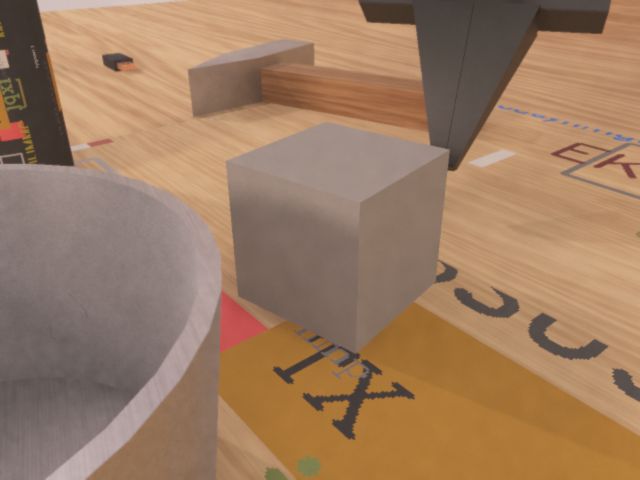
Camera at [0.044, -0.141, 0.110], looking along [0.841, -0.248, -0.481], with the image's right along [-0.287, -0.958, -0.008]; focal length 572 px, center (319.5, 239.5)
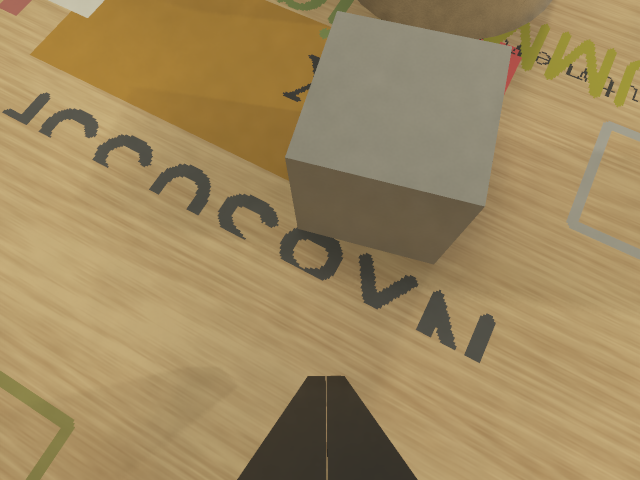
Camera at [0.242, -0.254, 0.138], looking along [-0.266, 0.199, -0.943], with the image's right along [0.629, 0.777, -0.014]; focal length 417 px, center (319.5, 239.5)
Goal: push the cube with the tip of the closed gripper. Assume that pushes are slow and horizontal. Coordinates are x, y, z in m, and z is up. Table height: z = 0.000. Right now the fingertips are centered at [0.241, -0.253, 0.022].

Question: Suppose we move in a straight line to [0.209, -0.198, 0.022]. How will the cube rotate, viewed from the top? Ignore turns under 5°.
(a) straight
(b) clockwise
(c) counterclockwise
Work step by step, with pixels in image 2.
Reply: The push goes from [326, 384] to [398, 182].
In image 2, it goes mostly up.
The center of mass is at [390, 150]. Projected to the push's height, it's at [389, 154].
The push's line passes right of the center of mass.
Pushing up, right of the center of mass, turns it counterclockwise.
Answer: c
